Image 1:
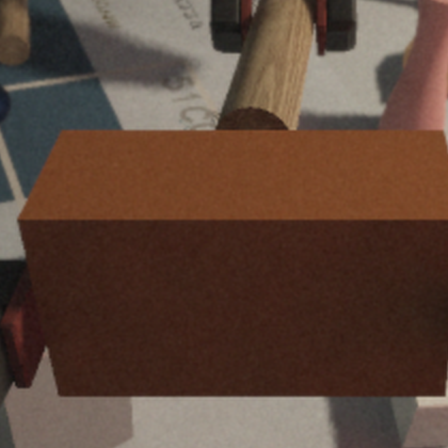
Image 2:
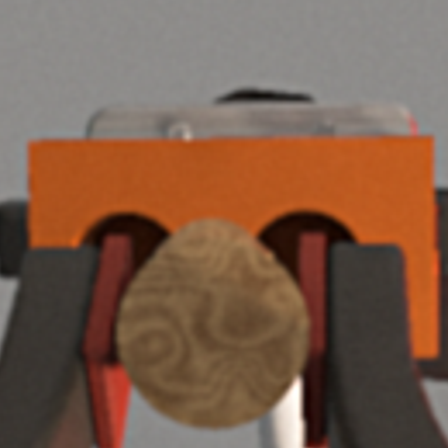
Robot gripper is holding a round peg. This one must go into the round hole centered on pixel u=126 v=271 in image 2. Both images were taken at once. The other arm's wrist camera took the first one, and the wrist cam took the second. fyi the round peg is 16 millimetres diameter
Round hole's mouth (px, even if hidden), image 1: [160, 200]
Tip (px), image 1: [252, 144]
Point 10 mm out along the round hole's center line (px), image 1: [168, 173]
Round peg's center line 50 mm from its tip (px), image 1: [276, 50]
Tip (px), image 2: [212, 274]
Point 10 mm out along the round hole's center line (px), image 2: [118, 276]
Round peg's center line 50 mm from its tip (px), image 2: [212, 301]
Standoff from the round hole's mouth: 23.1 mm
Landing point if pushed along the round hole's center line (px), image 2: [220, 265]
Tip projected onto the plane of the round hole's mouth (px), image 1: [245, 205]
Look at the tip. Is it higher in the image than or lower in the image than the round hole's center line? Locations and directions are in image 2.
Higher
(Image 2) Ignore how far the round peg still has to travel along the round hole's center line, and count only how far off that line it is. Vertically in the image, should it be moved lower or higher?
Lower
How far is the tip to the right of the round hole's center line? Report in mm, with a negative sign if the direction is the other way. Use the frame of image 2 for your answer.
+14.9
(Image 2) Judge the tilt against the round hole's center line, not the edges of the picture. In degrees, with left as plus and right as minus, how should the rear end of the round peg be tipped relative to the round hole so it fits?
+3°
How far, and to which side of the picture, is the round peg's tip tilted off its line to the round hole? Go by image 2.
3° to the left
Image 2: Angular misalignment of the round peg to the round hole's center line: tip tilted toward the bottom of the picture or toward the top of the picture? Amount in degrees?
0 degrees
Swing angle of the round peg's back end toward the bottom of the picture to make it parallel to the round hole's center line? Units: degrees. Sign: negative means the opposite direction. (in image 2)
0
